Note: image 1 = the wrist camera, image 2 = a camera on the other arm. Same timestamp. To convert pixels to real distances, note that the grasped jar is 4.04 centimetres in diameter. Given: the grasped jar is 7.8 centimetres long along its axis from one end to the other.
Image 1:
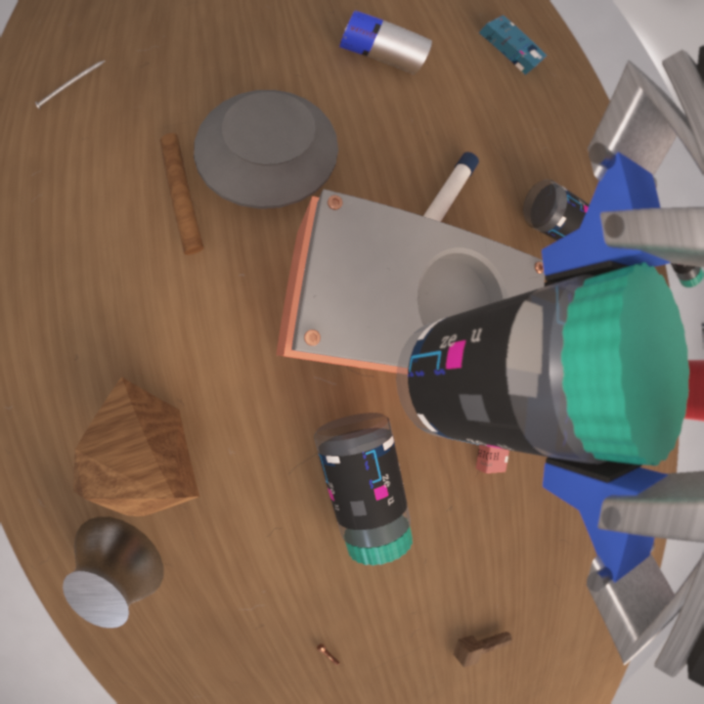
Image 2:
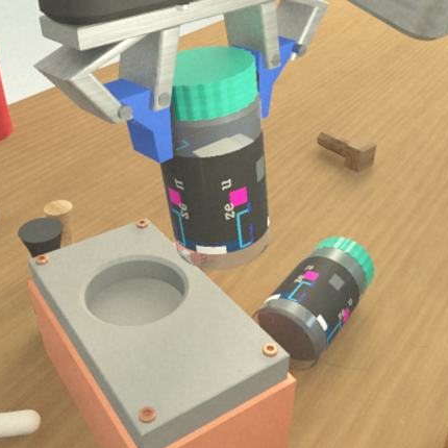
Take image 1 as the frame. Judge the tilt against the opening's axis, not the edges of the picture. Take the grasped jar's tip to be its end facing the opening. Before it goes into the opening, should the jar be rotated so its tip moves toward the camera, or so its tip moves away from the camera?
It should be rotated so its tip moves away from the camera.
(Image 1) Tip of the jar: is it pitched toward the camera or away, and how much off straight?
Toward, 4°
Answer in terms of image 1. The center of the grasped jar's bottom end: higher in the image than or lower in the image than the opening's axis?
lower
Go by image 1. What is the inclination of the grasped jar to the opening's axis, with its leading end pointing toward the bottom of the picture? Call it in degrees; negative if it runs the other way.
5
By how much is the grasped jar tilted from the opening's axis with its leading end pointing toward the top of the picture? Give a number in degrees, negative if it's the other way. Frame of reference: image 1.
-5
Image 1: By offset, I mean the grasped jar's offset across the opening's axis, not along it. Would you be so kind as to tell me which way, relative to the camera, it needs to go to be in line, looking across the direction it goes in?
Away from the camera
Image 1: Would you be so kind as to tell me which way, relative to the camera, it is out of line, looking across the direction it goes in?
Toward the camera
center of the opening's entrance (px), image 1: (467, 302)
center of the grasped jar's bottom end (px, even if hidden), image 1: (444, 378)
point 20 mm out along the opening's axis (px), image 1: (494, 296)
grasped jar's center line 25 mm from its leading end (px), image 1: (491, 375)
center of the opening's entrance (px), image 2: (134, 287)
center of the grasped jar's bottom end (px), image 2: (223, 242)
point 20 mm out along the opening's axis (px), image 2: (130, 252)
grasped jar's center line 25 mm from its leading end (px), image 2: (216, 193)
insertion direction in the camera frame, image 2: [0.02, 0.80, 0.60]
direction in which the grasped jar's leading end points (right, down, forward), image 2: [0.13, 0.79, 0.60]
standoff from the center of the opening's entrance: 23.2 mm
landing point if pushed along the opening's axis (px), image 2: (223, 284)
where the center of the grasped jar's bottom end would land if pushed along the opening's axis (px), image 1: (416, 374)
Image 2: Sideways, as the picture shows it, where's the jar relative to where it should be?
Too far right
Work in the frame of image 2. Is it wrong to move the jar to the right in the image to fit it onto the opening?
Yes
